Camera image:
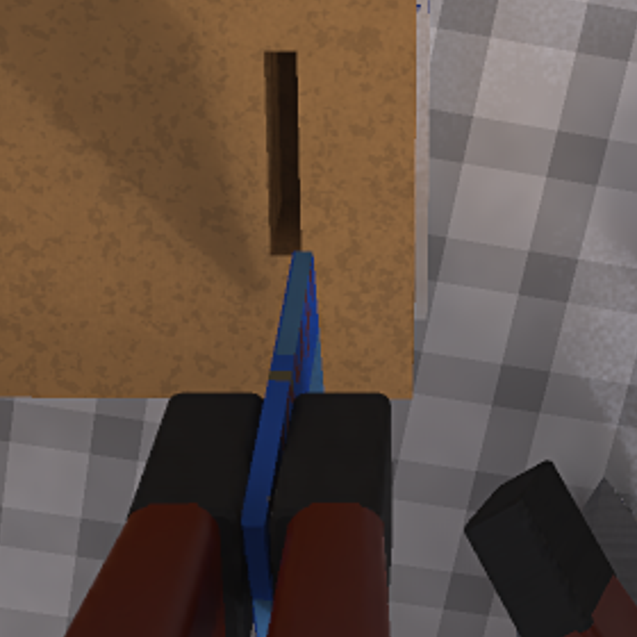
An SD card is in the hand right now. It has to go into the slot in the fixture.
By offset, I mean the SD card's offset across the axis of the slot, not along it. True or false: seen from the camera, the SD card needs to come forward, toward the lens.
True
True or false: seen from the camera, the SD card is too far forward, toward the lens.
False
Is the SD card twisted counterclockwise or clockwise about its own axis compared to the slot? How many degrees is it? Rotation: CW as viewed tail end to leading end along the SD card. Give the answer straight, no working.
1° counterclockwise
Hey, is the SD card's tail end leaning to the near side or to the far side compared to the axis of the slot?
far side
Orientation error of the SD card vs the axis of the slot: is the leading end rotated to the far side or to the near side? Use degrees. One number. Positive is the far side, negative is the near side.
-14
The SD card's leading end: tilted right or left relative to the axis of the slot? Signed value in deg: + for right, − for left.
0
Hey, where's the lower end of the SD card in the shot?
(310, 330)
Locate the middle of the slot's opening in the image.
(283, 156)
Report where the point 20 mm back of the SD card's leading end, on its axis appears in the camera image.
(283, 491)
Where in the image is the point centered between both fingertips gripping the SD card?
(282, 466)
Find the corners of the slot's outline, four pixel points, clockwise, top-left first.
(263, 51), (296, 51), (301, 256), (269, 256)
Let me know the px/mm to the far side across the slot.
8.0
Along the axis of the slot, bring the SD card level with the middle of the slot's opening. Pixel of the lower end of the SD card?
(317, 282)
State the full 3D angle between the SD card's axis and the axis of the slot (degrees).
14
